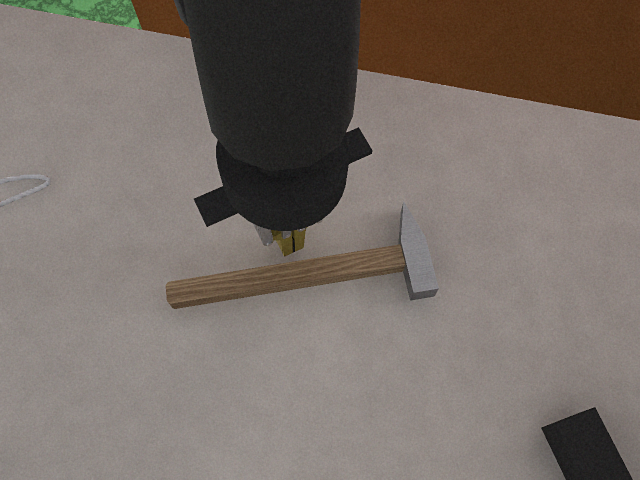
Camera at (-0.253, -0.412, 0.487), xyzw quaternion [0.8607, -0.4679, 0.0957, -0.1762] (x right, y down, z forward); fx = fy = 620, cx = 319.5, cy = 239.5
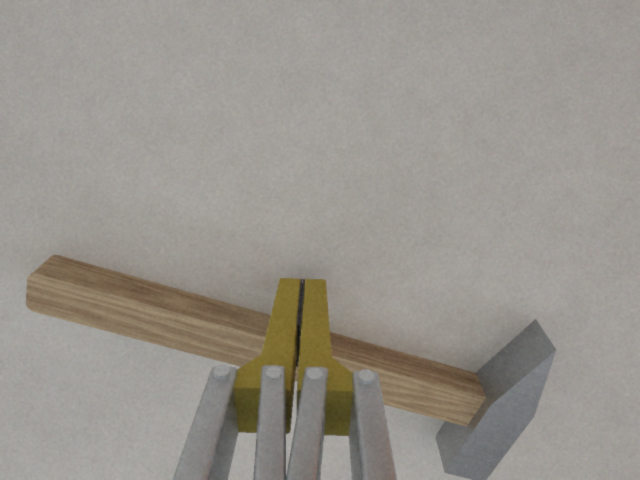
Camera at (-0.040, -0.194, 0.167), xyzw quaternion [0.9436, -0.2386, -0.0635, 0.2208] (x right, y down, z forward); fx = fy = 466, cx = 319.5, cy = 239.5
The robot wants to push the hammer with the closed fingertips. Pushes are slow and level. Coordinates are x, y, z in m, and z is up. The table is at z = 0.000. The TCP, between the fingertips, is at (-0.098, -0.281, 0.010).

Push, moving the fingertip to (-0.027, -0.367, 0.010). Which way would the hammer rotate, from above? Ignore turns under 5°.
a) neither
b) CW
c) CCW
b

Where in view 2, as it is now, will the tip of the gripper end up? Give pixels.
(540, 380)

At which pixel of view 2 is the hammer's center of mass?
(461, 404)
